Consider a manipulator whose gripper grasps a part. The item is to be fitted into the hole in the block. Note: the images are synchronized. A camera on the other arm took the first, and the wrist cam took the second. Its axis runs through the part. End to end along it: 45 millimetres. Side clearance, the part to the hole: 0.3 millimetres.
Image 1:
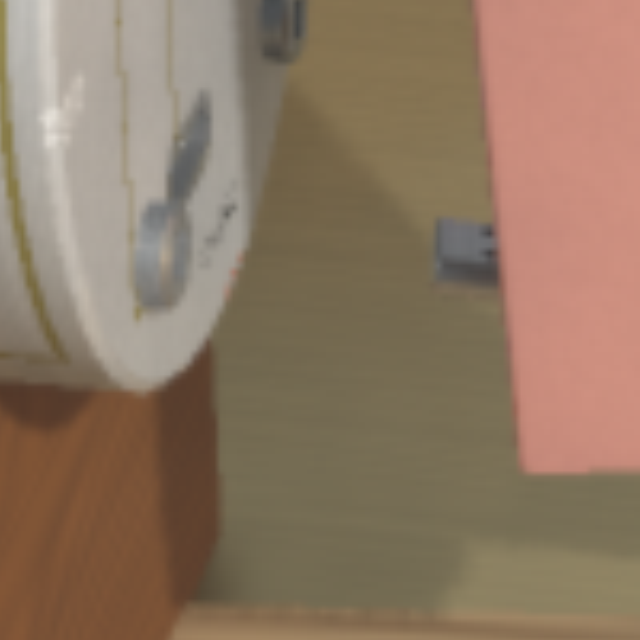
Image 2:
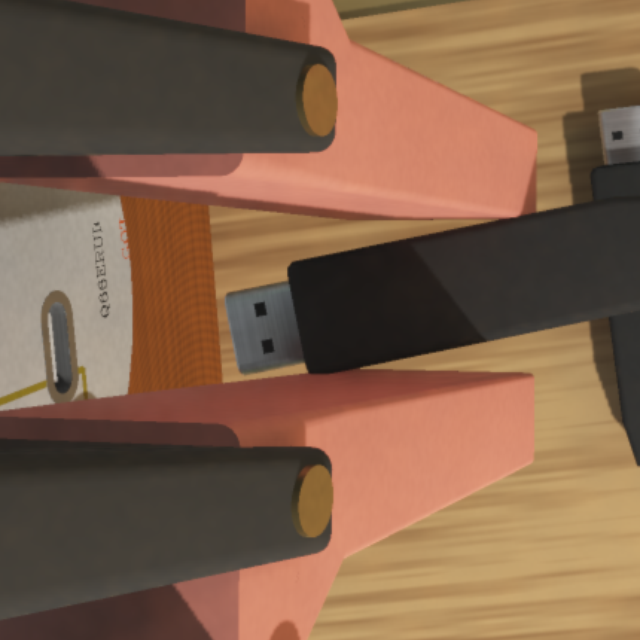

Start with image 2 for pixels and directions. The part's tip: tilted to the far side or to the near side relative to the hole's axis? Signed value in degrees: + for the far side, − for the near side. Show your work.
If it were straight, the part would be seen about 65° from end-on
It's seen about 73° from end-on
Its tail end leans 73 - 65 = 8° to the far side, so its tip points to the near side
Answer: -8
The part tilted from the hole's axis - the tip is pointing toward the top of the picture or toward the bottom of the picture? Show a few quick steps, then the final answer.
Tip at (234, 334)
30 mm back along its center line: (536, 272)
If it were straight, that would be at (535, 333)
The difference has a component of 61.5 px toward the top of the picture
At about 10.32 px/mm, that's 61.5 / 10.32 = 6.0 mm
Its tail end leans asin(6.0 / 30) = 12° that way, so its tip points toward the bottom of the picture
Answer: down
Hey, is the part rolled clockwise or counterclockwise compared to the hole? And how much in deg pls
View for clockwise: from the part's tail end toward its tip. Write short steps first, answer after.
Across its tip, its midline runs from (225, 293) to (242, 375)
Matched to the hole, that would run from (223, 293) to (244, 374)
So it's rolled about 9° clockwise
Answer: clockwise, 9°
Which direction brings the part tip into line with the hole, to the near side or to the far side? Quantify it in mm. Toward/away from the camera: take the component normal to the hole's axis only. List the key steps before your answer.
Image 2: tip at (234, 334), hole at (59, 348)
Image 1: tip at (434, 254), hole at (188, 156)
Let g be the gap along the axis, d the offset away from image 2's camera, and s the offset downward in image 2
s ≈ -1.2 mm
In image 2 it looks 15.3 mm out along the axis: 0.85 g + 0.52 d = 15.3
In image 1 it looks 4.7 mm across the axis (down is positive): 0.95 d + 0.31 s = 4.7
Solving: g = 14.7 mm, d = 5.3 mm
Answer: near side, 5.3 mm
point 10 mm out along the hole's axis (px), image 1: (353, 168)
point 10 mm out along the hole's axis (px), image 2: (160, 347)
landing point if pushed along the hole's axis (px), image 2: (91, 335)
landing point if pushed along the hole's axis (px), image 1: (193, 235)
